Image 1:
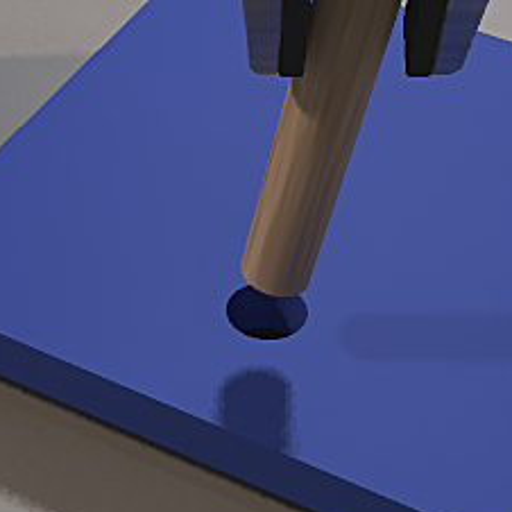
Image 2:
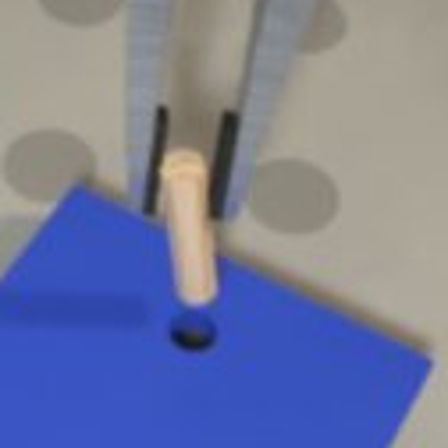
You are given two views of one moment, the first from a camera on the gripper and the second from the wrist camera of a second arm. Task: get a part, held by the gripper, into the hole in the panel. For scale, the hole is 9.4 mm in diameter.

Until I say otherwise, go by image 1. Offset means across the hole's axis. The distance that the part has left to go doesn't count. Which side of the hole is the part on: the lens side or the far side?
the lens side

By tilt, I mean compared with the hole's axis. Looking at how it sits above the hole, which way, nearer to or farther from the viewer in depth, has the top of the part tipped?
Away from the viewer

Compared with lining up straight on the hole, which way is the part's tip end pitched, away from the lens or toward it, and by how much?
Toward the lens, 2°

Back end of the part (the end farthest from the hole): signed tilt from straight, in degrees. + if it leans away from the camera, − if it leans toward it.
2°

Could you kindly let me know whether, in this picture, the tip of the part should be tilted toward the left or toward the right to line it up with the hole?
The tip should be tilted toward the right.
